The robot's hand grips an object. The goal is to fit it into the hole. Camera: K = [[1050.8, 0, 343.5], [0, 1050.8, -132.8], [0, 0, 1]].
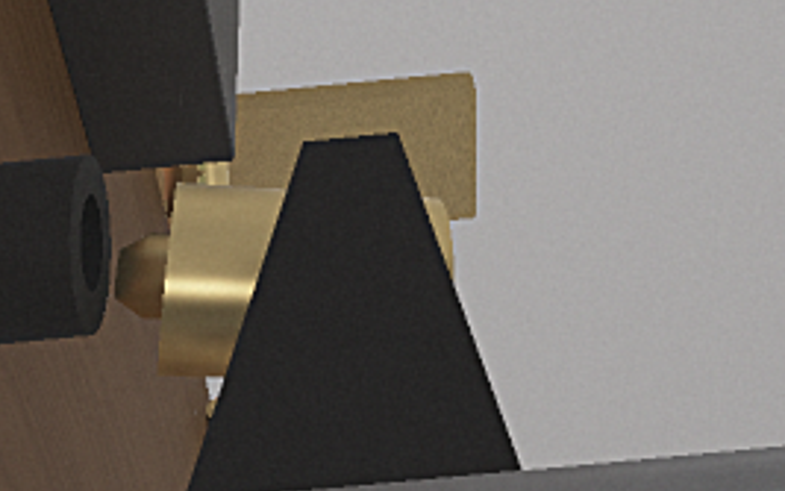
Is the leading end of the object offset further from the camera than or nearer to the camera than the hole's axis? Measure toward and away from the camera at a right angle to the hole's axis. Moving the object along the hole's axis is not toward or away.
further
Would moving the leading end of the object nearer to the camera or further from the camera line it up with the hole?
nearer
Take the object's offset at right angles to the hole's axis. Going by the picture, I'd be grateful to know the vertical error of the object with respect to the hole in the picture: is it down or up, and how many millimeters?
Down, 3.8 mm
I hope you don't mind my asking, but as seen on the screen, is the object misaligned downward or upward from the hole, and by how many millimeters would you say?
Downward, 3.8 mm
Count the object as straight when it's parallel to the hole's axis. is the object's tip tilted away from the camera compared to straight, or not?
no
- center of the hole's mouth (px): (92, 242)
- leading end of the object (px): (117, 273)
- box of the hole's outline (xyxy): [80, 194, 102, 291]
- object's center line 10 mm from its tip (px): (200, 277)
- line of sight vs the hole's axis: 76.5°
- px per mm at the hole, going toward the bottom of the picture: 8.9
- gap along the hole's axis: 2.3 mm
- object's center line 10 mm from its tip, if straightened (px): (200, 265)
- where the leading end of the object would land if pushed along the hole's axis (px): (98, 275)
